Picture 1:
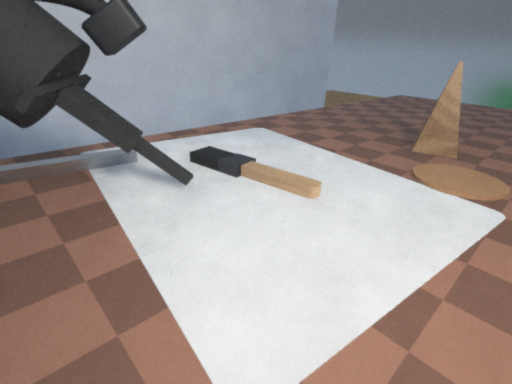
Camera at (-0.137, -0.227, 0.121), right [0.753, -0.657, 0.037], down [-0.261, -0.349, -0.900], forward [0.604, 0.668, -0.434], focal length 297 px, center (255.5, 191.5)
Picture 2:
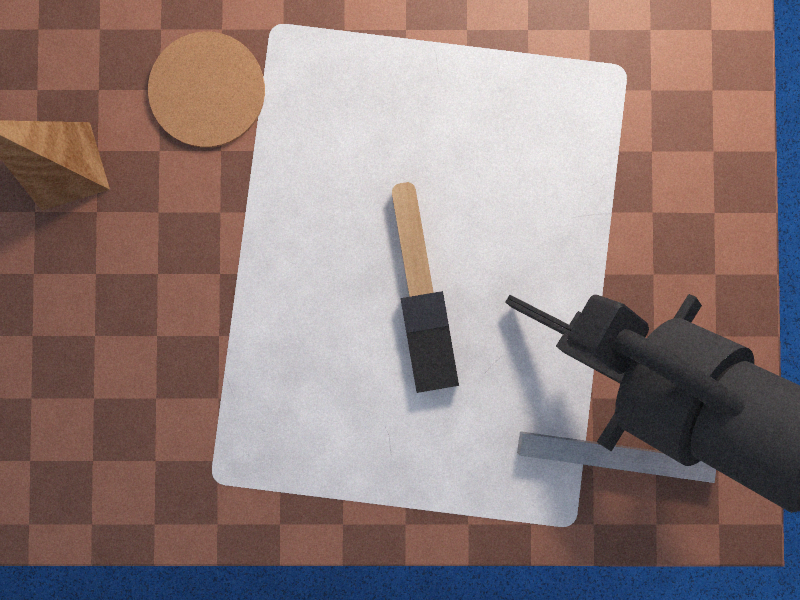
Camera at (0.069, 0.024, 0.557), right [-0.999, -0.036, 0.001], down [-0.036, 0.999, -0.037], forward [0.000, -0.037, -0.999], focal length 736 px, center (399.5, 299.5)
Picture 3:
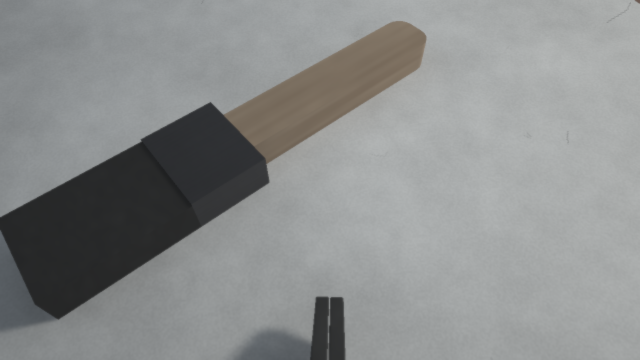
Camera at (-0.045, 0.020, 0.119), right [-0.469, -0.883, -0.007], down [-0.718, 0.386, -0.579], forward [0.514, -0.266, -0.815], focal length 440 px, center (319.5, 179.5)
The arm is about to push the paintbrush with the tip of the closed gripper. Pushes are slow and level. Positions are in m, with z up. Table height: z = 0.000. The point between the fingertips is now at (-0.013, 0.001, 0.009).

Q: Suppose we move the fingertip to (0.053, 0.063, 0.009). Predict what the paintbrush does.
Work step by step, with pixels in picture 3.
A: The push goes from (329, 316) to (37, 216).
In picture 3, it goes mostly left.
The center of mass is at (235, 144). Projected to the push's height, it's at (234, 140).
The push's line passes below the center of mass.
Pushing left, below the center of mass, turns it clockwise.
Answer: It slides, and turns clockwise by about 20° (seen from above).

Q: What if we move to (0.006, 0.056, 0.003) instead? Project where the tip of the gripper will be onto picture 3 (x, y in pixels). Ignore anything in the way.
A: (103, 356)
